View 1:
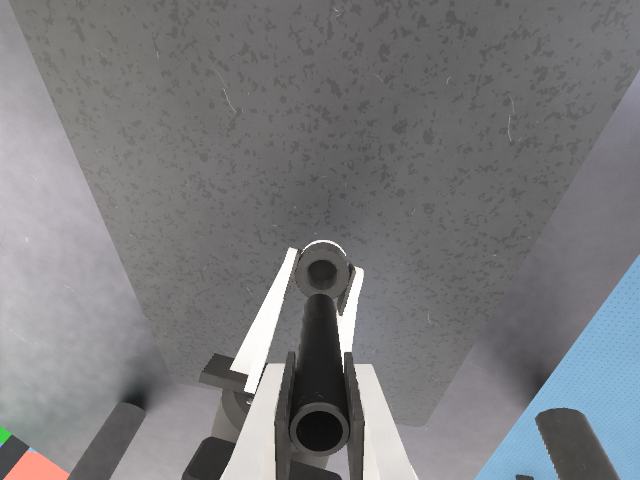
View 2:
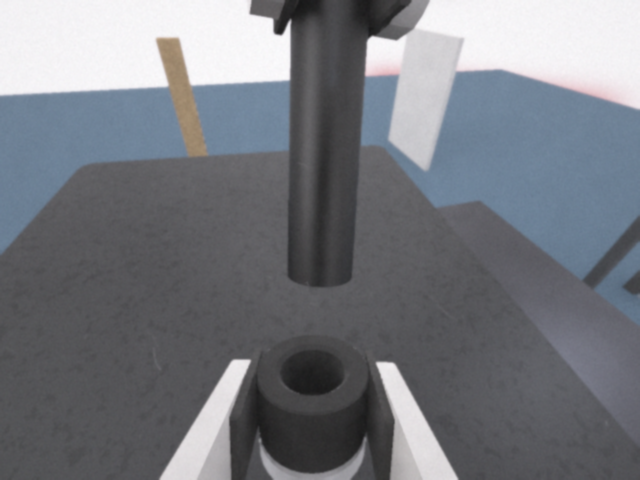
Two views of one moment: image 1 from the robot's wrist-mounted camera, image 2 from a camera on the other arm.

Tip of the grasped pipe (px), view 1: (319, 308)
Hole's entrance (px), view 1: (322, 275)
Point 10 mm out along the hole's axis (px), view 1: (321, 282)
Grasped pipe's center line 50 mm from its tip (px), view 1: (319, 384)
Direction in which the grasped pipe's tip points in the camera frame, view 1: [0.00, -0.18, 0.98]
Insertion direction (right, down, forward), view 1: [0.04, -0.21, 0.98]
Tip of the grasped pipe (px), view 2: (319, 274)
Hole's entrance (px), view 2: (312, 366)
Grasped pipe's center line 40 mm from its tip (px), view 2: (328, 61)
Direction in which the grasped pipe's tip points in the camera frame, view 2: [-0.04, 0.97, 0.24]
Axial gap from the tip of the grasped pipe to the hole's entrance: 0.0272 m
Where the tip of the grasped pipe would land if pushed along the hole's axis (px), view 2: (318, 382)
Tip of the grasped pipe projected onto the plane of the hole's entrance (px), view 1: (321, 285)

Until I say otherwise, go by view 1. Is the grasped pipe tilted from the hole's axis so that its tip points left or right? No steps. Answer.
Left

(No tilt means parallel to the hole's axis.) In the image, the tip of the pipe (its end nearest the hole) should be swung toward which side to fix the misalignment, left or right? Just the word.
right

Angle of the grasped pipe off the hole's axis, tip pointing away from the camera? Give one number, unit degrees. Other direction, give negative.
2

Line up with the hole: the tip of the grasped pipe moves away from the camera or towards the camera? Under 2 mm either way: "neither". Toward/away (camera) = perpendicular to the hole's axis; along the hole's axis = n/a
Towards
